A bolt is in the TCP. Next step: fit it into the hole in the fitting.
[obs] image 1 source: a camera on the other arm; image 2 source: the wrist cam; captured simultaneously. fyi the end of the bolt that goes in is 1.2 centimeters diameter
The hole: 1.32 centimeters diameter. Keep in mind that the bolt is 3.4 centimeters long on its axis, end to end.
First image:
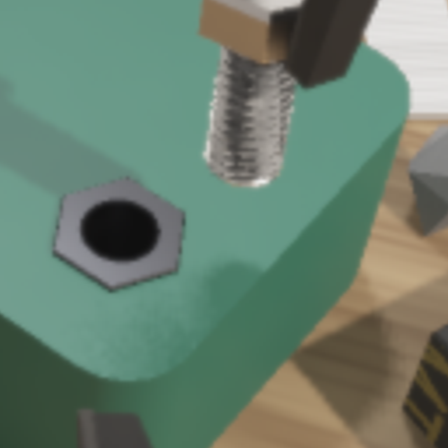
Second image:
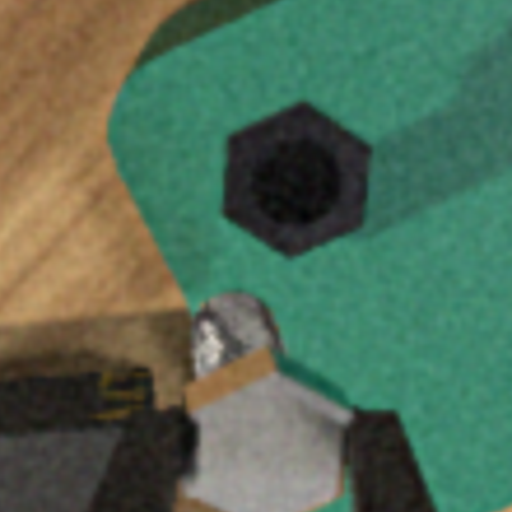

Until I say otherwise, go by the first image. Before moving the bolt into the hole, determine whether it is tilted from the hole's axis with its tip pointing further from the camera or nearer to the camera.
Nearer

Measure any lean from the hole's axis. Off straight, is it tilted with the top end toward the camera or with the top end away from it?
Top away
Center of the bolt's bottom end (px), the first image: (243, 164)
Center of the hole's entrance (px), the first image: (119, 230)
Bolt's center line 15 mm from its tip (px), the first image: (255, 84)
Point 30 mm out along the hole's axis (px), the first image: (134, 104)
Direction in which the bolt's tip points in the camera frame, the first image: [-0.01, 0.71, 0.70]
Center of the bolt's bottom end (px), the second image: (232, 329)
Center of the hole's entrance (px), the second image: (296, 182)
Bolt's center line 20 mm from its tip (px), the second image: (252, 400)
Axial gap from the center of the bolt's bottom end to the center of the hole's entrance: 18.2 mm
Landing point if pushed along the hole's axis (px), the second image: (236, 283)
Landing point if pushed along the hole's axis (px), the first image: (227, 237)

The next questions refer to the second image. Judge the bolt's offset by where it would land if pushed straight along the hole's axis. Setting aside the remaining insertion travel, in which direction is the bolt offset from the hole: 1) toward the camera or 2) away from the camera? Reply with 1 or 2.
2

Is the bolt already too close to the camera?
No
